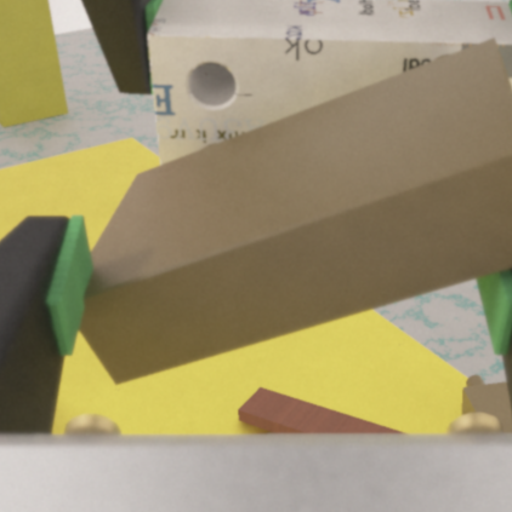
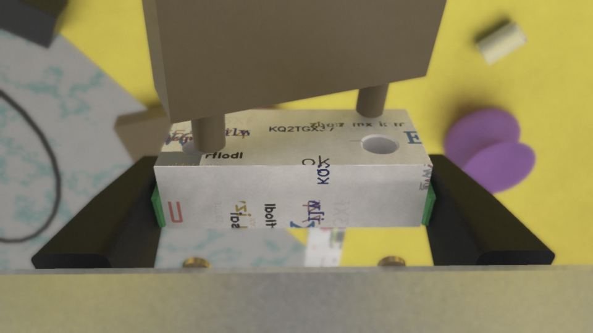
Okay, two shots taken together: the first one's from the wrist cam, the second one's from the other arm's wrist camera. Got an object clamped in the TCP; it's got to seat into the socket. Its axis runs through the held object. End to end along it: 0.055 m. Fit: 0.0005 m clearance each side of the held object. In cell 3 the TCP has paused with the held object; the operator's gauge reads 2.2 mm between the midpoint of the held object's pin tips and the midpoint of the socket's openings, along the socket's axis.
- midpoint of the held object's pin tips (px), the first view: x=328, y=119
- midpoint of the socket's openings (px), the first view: x=337, y=89
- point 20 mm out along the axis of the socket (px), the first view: x=336, y=143
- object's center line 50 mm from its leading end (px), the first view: x=298, y=263
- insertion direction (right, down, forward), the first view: [0.05, -0.59, 0.81]
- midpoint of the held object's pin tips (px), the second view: x=295, y=127
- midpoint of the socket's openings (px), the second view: x=289, y=144
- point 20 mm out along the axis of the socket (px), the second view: x=288, y=70
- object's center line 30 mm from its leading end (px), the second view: x=304, y=14
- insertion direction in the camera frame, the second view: [0.00, 0.83, 0.56]
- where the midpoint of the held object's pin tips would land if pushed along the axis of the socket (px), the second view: x=295, y=134
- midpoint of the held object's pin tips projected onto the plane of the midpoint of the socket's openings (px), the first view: x=328, y=113
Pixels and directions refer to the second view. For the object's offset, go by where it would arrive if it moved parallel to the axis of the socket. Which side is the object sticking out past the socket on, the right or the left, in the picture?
right
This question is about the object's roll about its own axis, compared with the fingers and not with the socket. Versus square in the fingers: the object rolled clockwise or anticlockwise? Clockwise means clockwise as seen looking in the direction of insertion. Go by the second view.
anticlockwise
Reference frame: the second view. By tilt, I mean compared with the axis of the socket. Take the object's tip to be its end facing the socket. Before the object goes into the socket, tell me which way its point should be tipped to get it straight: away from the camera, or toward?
Toward
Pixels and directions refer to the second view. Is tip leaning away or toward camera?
away
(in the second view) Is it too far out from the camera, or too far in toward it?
Too far out from the camera, 5 mm.
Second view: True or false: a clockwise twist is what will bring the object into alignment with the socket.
True
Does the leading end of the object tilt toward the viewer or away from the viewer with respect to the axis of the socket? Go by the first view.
away
